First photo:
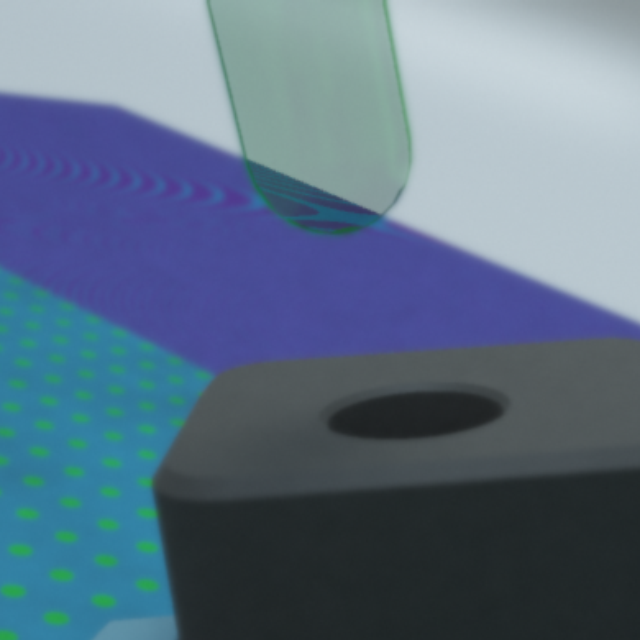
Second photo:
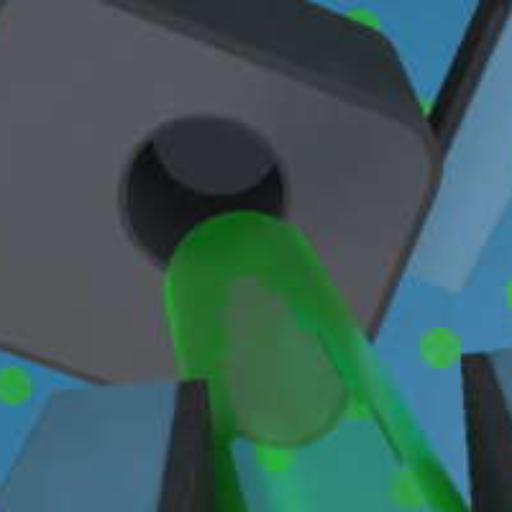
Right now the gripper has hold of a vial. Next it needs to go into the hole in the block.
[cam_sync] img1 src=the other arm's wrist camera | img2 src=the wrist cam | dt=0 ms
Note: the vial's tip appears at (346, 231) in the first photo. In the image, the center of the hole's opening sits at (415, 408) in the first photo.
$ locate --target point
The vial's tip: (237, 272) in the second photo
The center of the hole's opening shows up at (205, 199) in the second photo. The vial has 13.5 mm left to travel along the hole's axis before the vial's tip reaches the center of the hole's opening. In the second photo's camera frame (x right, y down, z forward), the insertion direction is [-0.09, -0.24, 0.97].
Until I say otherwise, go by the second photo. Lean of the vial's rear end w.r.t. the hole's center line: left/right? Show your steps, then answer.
Tip at (237, 272)
50 mm back along its center line: (324, 488)
If it were straight, that would be at (215, 504)
The difference has a component of 109.1 px right
At about 18.88 px/mm, that's 109.1 / 18.88 = 5.8 mm
Its rear end leans asin(5.8 / 50) = 7° that way, so its tip points left
Final answer: right
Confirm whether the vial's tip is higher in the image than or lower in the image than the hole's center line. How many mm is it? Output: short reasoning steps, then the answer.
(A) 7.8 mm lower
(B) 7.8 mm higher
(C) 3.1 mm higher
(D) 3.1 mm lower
Tip at (237, 272), hole at (205, 199)
Gap along the axis ≈ 13.5 mm
Pushed straight in, it lands at (240, 234)
Its miss has a component of 35.7 px down in the image
Scale that way ≈ 11.41 px/mm
Offset = 35.7 / 11.41 = 3.1 mm
Final answer: D
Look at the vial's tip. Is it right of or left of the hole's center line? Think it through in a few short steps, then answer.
Tip at (237, 272), hole at (205, 199)
Gap along the axis ≈ 13.5 mm
Pushed straight in, it lands at (240, 234)
Its miss has a component of 34.7 px right
Scale that way ≈ 11.77 px/mm
Offset = 34.7 / 11.77 = 2.9 mm
Final answer: right
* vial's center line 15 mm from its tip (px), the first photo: (300, 15)
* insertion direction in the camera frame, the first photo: [0.05, 0.93, 0.36]
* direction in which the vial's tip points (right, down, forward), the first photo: [0.14, 0.90, 0.42]
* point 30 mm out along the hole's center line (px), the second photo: (187, 288)
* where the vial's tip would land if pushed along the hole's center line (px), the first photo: (364, 406)
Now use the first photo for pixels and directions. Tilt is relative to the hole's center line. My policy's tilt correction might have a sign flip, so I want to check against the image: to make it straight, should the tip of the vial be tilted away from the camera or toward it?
The tip should be tilted toward the camera.
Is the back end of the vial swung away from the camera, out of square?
No
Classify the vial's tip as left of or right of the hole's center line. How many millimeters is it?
left, 3.9 mm
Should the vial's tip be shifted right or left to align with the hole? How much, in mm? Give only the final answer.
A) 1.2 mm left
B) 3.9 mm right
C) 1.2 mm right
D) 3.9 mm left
B
